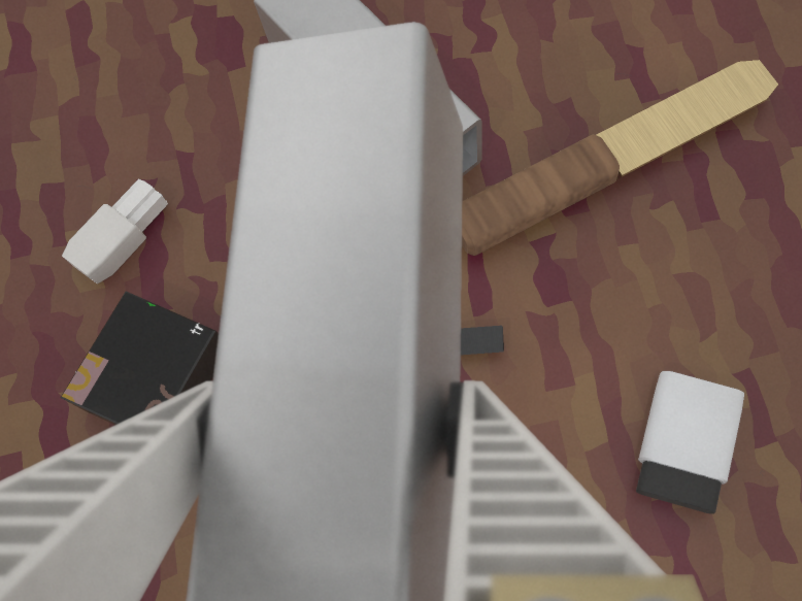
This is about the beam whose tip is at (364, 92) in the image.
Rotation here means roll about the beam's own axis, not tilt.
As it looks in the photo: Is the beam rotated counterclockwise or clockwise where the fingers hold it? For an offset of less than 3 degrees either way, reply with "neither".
counterclockwise
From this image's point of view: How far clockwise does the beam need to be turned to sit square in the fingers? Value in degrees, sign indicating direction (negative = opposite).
11
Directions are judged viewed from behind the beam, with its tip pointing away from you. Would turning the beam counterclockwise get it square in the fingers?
no
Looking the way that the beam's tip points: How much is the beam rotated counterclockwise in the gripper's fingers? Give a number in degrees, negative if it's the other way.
11
